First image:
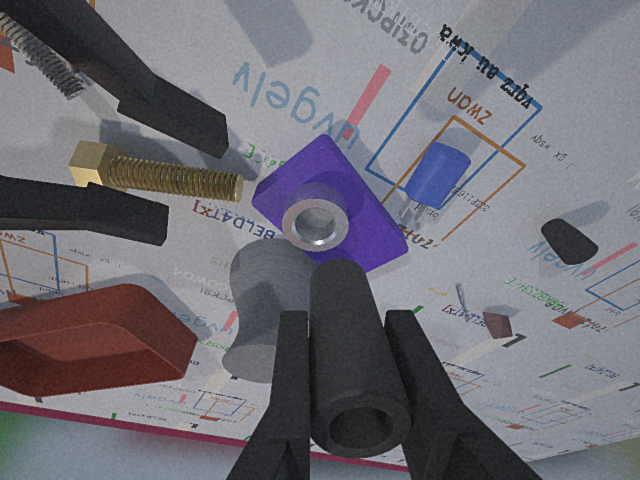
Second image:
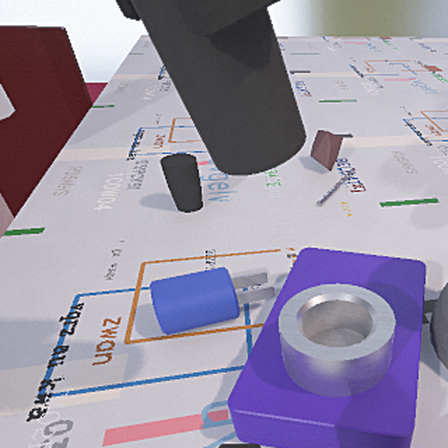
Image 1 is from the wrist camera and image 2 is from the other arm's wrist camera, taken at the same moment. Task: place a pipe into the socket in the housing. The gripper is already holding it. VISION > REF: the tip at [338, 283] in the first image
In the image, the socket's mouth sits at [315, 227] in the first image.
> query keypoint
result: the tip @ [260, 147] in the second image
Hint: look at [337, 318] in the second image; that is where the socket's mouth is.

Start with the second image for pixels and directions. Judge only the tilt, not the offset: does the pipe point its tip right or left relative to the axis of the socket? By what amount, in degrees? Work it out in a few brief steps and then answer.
Tip at [260, 147]
20 mm back along its center line: [225, 62]
If it were straight, that would be at [249, 55]
The difference has a component of 23.0 px left
At about 4.61 px/mm, that's 23.0 / 4.61 = 5.0 mm
Its back end leans asin(5.0 / 20) = 14° that way, so its tip points right
So: 14 degrees right
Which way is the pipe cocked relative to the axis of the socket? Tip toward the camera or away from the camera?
Away
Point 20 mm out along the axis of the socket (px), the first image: [314, 248]
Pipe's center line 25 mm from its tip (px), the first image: [344, 323]
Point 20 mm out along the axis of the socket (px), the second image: [337, 272]
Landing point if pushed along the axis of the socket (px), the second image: [281, 321]
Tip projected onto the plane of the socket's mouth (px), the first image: [334, 205]
